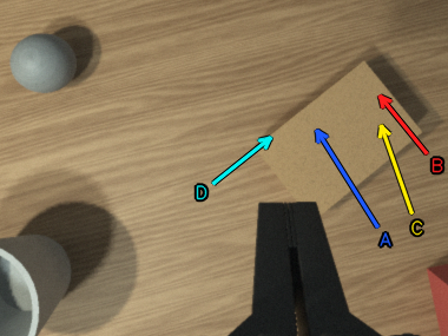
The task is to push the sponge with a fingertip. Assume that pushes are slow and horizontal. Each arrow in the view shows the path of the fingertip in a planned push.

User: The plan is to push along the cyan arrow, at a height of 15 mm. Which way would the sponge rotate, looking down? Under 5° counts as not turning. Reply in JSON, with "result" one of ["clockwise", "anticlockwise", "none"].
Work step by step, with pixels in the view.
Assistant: The push goes from (213, 182) to (270, 138).
In the view, it goes mostly right.
The center of mass is at (335, 139).
The push's line passes above the center of mass.
Pushing right, above the center of mass, turns it clockwise.
Answer: {"result": "clockwise"}
